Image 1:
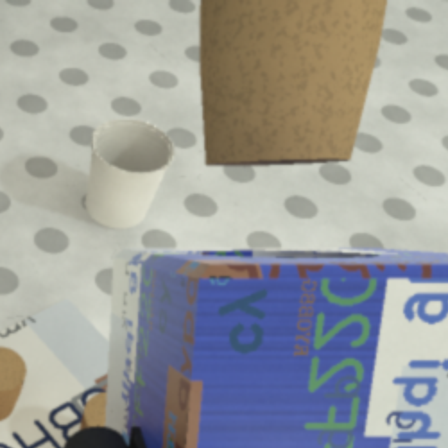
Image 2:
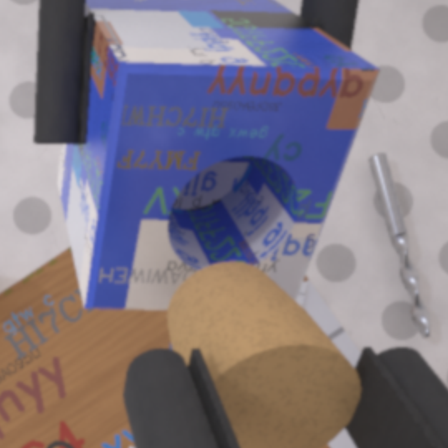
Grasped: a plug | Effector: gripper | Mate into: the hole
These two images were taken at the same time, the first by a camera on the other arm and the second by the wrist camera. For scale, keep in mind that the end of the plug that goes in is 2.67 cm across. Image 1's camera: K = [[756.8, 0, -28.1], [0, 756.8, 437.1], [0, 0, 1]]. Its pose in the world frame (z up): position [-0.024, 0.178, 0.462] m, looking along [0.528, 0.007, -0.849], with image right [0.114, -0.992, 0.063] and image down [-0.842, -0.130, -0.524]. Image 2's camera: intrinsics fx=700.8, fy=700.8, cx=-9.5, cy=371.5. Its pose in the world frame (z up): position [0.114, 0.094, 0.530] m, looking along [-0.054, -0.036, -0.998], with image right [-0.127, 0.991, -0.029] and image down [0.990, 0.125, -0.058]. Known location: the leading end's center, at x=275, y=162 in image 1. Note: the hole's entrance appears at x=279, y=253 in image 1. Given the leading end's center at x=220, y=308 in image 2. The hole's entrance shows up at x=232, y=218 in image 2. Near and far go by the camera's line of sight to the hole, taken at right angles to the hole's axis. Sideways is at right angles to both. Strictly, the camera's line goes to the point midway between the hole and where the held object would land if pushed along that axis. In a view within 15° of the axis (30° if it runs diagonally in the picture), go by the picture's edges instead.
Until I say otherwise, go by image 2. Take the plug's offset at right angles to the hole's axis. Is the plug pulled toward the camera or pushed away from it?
pushed

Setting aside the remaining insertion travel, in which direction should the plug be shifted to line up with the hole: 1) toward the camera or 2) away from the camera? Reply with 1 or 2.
1

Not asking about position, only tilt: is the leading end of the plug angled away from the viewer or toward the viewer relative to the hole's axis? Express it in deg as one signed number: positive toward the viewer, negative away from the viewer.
0

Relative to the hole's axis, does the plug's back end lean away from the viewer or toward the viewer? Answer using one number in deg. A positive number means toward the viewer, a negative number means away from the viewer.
0
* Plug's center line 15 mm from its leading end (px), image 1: x=285, y=63
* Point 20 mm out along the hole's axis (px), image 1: x=294, y=113
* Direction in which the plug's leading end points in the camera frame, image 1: [0.02, 0.95, 0.30]
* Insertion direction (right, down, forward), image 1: [0.00, 0.96, 0.28]
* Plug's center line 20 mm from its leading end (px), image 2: x=251, y=366
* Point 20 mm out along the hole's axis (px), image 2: x=262, y=266
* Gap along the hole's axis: 14.2 mm
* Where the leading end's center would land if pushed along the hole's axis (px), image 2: x=203, y=273
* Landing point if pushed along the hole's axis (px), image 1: x=266, y=250
